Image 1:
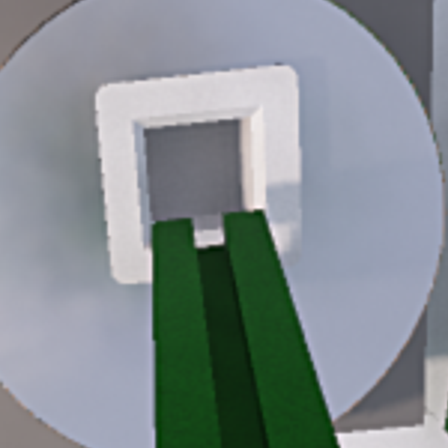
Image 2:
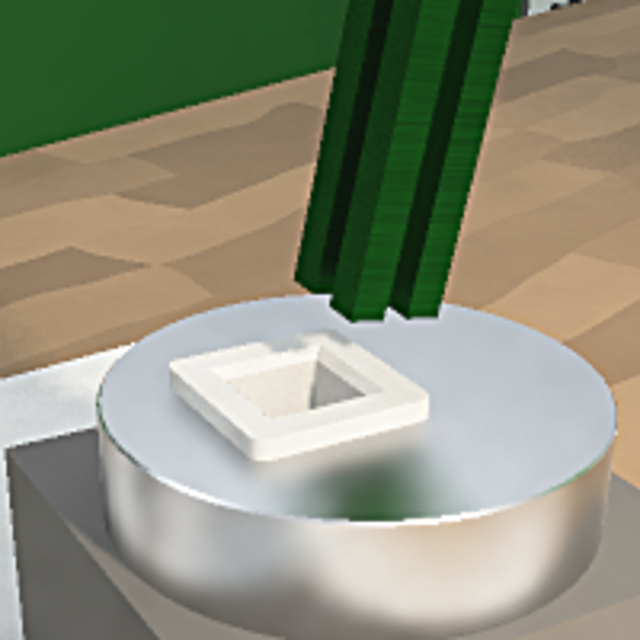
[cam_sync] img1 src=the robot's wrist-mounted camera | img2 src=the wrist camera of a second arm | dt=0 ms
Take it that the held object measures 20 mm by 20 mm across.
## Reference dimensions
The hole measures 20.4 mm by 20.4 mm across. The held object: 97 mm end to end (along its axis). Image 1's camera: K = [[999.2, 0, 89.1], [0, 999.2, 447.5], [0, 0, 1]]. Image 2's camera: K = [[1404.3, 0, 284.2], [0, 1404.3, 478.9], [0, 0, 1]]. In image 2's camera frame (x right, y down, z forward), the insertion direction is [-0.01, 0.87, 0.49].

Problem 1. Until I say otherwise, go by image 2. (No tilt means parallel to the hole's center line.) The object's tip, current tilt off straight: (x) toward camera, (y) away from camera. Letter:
x
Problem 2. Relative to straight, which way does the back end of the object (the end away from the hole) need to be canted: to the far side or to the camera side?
Camera side
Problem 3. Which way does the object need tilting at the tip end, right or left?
Right
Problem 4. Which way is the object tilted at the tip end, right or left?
Left
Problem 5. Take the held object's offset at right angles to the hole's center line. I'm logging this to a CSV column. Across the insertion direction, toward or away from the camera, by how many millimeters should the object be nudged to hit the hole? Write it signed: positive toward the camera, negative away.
7
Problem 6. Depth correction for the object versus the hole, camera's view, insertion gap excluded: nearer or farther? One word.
nearer
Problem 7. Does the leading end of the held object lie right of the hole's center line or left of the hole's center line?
right
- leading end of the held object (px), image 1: [211, 268]
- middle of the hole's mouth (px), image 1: [201, 178]
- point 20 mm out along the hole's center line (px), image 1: [213, 192]
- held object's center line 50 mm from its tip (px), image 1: [231, 398]
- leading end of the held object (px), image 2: [365, 298]
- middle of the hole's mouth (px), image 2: [296, 379]
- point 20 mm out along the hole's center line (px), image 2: [298, 280]
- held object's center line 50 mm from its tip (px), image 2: [426, 28]
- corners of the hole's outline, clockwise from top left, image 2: [224, 370], [315, 349], [371, 389], [275, 412]
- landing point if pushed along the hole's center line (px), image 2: [362, 365]
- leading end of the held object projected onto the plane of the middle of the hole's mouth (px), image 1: [203, 254]
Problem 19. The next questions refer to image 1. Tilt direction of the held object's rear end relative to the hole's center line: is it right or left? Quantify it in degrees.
left, 2.7 degrees
